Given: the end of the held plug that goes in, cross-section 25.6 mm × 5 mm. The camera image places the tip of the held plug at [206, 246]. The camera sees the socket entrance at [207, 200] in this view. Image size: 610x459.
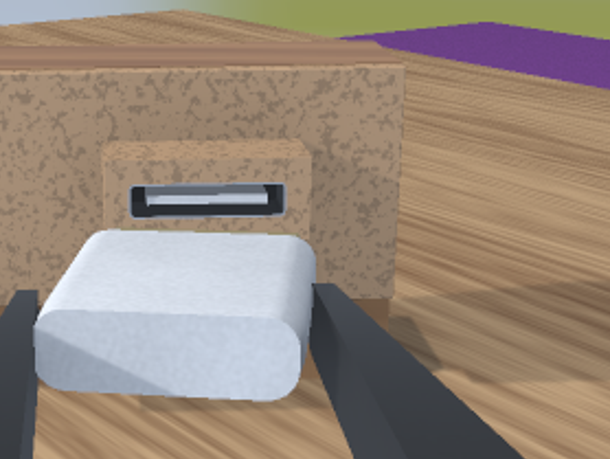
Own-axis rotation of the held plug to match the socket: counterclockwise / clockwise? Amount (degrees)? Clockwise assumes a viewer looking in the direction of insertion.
0°
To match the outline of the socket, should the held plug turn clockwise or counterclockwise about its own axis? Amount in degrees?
0°
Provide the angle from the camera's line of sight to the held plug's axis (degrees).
18°
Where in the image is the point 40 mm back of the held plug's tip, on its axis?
[166, 347]
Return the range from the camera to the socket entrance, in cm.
24.2 cm
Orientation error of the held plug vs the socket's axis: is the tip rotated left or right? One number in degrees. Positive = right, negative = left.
11
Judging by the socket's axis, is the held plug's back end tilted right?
No
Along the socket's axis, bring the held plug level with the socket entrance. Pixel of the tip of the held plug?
[183, 171]
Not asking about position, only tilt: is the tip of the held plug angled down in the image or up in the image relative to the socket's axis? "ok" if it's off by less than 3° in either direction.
ok
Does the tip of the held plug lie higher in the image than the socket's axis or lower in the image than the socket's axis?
Higher
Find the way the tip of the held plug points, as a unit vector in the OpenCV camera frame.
[0.18, -0.33, 0.93]
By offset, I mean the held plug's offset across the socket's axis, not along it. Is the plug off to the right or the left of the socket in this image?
The left
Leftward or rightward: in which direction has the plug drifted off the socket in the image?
Leftward
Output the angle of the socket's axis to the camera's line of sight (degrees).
15°
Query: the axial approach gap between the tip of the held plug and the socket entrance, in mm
44 mm
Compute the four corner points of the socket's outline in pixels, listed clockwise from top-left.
[130, 186], [284, 183], [283, 214], [130, 217]
